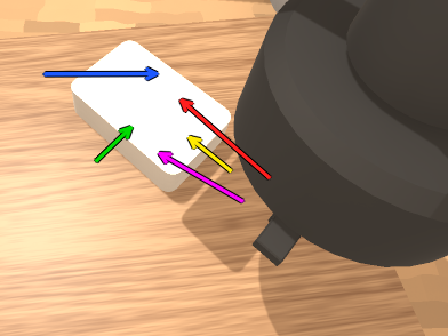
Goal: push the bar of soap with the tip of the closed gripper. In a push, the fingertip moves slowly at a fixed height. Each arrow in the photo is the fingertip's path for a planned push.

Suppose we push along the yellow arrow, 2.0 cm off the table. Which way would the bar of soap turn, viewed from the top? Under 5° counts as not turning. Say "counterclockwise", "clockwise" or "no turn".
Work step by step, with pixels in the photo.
The push goes from [230, 170] to [189, 137].
In the photo, it goes mostly left.
The center of mass is at [147, 111]. Projected to the push's height, it's at [148, 104].
The push's line passes through the center of mass.
Pushing left, through the center of mass, slides it with almost no turn.
Answer: no turn
